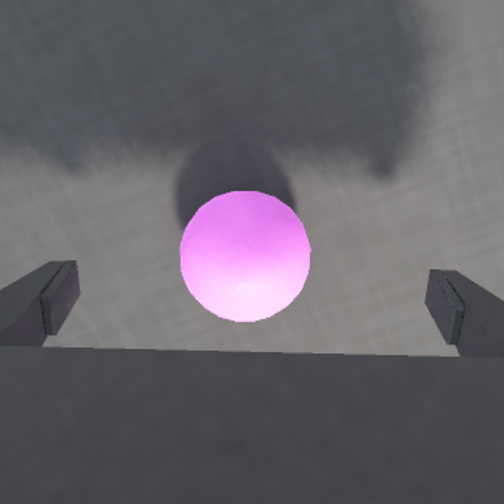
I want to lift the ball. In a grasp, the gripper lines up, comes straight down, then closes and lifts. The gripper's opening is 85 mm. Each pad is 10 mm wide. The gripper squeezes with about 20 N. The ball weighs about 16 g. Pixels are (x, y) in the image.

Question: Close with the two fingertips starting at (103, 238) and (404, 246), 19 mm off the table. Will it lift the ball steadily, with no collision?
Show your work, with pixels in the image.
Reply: Way in: clear.
The fingers overlap it by 18 mm from their tips.
Width at the pads: 36 mm
Once gripped, the pads press on it about 10° from head-on.
Weight: about 16 g
Center of mass: (245, 255), 5 mm horizontally from the middle of where it's gripped
The pads can hold that.
Answer: Yes.
